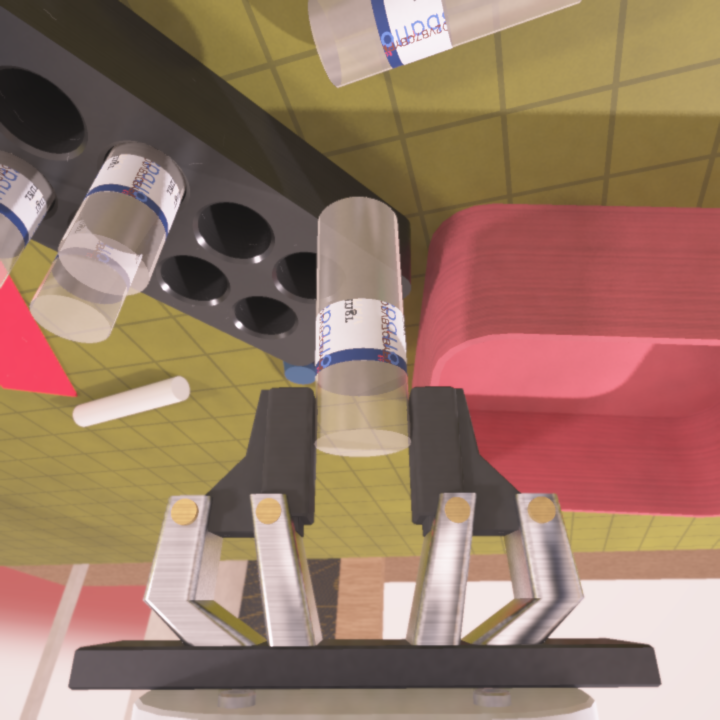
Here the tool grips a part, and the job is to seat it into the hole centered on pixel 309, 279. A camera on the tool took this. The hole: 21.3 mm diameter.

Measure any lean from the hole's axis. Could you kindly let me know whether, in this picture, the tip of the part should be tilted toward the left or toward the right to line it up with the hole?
The tip should be tilted toward the right.
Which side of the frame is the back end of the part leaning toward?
Right
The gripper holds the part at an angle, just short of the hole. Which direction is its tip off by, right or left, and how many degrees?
Left, 6 degrees
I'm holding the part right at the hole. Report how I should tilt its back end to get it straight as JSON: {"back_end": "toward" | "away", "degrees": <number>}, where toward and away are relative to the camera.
{"back_end": "toward", "degrees": 9}
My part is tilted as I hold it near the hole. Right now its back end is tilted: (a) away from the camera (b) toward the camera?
a
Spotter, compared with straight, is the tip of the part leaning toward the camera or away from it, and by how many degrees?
Toward the camera, 9°
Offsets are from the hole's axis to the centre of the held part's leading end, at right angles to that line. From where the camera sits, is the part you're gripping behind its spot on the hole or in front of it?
In front
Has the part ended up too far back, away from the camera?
No
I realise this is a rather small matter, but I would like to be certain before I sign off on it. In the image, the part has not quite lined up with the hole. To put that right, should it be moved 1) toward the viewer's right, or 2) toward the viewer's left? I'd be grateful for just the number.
2
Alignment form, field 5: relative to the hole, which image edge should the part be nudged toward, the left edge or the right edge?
Left edge
